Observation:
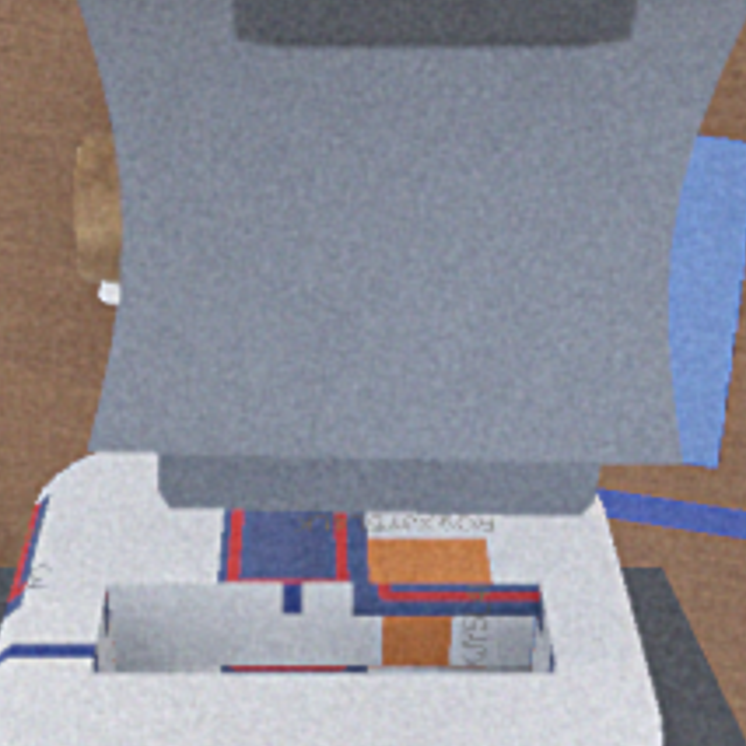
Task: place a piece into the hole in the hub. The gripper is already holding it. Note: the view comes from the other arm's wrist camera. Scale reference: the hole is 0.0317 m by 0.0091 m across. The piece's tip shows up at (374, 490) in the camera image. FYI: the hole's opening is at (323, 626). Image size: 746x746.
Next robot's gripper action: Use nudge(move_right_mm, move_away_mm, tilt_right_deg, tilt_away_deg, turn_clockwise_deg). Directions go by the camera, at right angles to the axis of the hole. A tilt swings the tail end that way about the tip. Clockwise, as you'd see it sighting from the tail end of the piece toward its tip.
nudge(-3.3, -0.1, -1, -2, 0)

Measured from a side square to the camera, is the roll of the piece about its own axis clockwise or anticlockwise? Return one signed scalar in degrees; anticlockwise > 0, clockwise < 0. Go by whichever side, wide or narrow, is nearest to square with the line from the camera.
+3.9
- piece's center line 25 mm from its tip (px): (395, 132)
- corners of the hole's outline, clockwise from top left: (106, 583), (540, 583), (558, 673), (89, 673)
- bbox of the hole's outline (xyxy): [89, 583, 558, 673]
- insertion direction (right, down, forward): [0.00, 0.84, 0.54]
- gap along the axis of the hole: 12.1 mm
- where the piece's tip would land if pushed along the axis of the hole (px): (370, 626)
